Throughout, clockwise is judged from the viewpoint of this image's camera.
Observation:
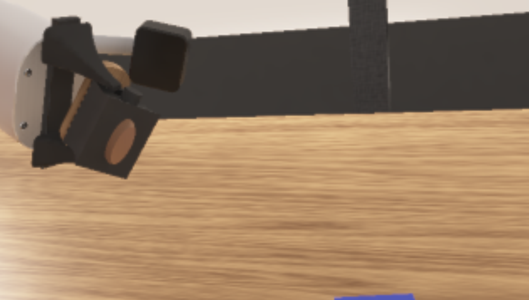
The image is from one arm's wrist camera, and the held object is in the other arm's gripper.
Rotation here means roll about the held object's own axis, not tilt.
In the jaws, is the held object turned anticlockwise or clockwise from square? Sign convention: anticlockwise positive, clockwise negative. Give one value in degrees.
-20
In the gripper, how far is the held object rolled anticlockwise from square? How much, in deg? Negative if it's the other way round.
-20
